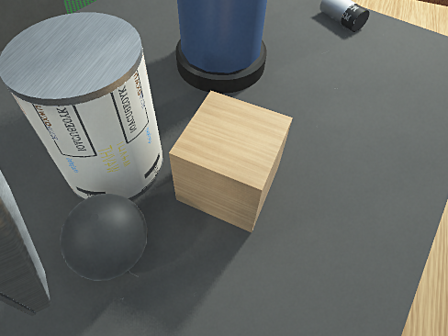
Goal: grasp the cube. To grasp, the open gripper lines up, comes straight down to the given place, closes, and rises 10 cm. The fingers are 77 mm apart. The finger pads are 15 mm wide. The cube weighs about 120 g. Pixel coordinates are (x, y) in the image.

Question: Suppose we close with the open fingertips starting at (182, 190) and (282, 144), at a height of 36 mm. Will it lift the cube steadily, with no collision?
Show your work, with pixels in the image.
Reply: Way in: a finger hits the cube at (283, 115).
Answer: No.
